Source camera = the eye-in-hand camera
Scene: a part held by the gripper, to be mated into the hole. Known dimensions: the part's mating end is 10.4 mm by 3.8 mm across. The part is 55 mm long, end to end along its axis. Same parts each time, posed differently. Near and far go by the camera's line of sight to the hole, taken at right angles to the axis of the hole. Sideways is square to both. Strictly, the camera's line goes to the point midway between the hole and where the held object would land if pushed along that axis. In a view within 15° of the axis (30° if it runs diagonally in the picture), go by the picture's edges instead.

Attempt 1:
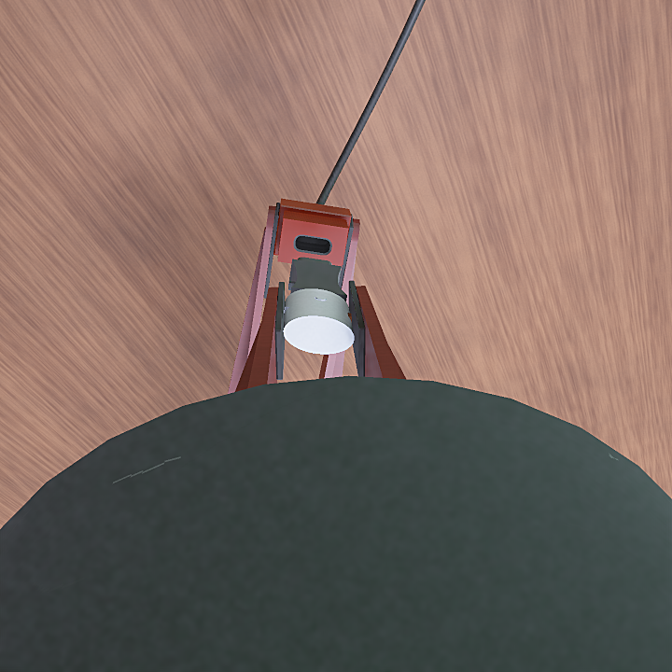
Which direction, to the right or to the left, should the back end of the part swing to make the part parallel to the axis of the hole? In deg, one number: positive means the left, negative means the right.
0
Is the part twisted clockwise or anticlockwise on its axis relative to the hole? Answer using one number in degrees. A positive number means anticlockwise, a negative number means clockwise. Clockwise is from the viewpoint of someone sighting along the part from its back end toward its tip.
0
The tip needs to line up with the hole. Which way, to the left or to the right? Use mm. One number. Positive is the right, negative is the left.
0.0
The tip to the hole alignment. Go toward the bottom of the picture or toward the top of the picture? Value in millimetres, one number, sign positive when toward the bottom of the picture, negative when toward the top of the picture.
0.0
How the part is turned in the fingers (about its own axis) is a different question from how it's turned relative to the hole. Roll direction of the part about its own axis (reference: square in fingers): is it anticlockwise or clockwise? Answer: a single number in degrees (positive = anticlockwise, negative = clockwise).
-10
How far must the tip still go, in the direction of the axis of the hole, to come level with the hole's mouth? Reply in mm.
Unclear when looking along the axis: about 13 to 37 mm. A look from the side would help.

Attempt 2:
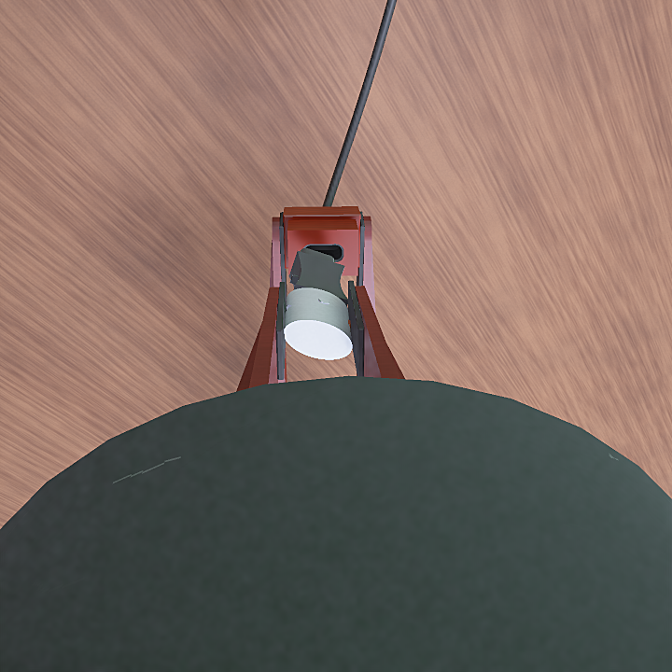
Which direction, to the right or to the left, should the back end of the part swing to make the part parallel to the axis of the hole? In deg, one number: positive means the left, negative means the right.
-1
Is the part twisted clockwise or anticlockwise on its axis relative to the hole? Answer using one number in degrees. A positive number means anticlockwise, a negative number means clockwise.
-19
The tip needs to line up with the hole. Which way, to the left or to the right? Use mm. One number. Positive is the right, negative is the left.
2.0
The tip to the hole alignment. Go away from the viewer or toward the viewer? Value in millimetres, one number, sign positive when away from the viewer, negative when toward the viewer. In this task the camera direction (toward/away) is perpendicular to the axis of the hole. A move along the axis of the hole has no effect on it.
0.5
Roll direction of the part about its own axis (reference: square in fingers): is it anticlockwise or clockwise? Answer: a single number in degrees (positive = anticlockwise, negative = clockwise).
-19
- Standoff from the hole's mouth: 5.5 mm

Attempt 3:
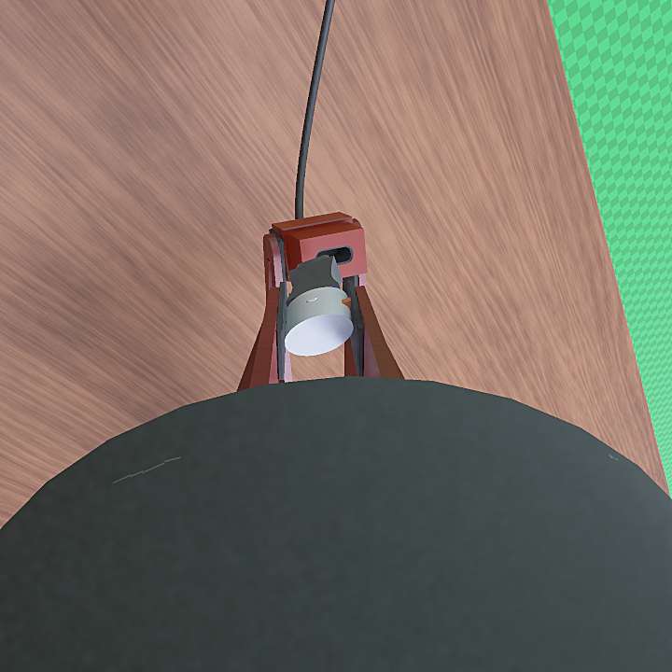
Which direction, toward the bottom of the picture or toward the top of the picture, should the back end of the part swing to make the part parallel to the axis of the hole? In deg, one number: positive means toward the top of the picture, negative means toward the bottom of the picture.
13
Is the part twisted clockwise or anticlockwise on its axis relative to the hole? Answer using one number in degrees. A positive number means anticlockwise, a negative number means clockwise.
13
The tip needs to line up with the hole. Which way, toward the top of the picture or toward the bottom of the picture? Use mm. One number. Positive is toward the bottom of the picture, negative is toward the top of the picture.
-5.1
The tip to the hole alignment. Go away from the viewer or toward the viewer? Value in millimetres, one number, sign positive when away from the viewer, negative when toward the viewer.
8.0
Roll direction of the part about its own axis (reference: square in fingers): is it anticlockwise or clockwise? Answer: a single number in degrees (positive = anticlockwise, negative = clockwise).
19
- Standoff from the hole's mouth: 8.1 mm

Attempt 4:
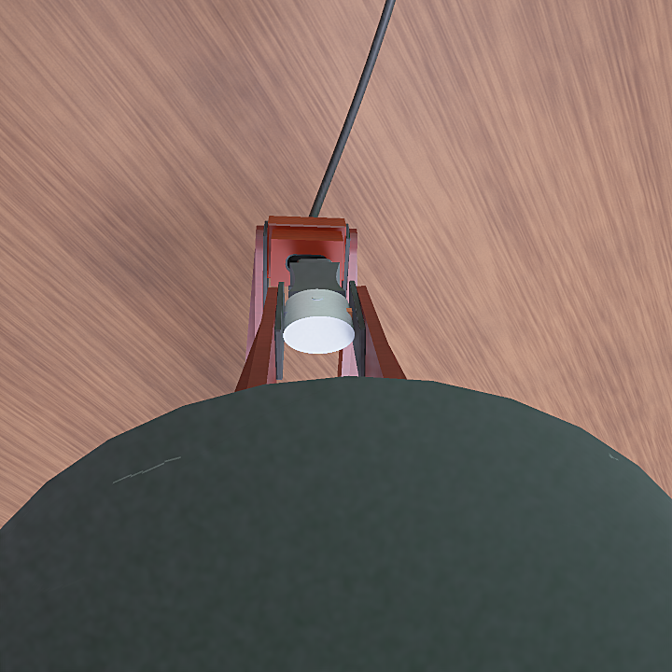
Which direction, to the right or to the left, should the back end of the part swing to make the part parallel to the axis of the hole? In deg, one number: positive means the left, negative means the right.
0
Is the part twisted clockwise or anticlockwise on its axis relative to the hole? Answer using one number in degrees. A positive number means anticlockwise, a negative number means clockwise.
3
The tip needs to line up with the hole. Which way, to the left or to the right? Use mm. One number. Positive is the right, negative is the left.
-2.1
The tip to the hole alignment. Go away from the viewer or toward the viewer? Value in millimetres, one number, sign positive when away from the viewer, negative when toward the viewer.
-0.3
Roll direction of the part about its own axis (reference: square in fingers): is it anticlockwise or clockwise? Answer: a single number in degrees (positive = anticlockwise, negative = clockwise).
0
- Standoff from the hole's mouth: 0.2 mm

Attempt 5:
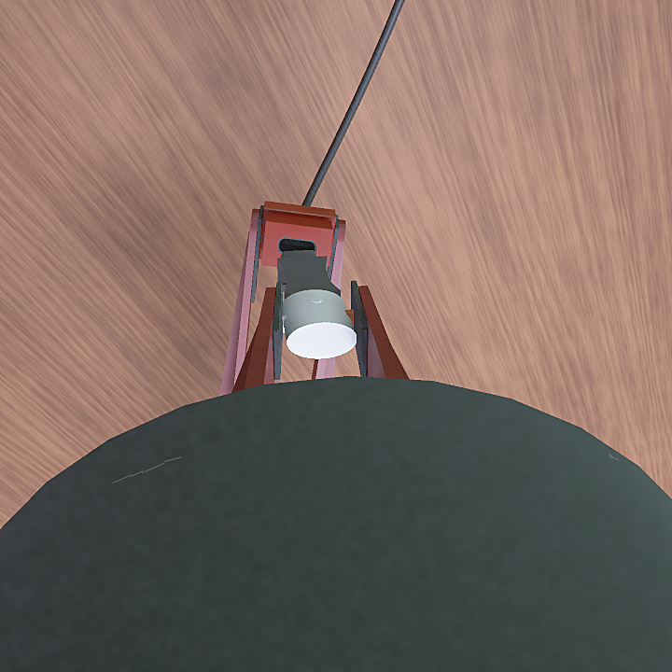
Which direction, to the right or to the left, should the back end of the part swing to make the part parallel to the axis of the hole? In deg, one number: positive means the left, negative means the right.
5
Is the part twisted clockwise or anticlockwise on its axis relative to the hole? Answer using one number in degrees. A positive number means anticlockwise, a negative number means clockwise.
8
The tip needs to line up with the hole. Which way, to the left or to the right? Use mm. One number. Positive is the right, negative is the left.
-0.6
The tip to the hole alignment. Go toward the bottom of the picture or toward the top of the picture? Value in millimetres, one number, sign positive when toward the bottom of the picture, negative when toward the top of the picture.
2.1
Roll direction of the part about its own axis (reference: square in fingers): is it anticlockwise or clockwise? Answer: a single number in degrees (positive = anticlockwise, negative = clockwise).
0
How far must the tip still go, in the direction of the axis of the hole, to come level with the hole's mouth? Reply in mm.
Unclear when looking along the axis: about 9 to 32 mm. A look from the side would help.
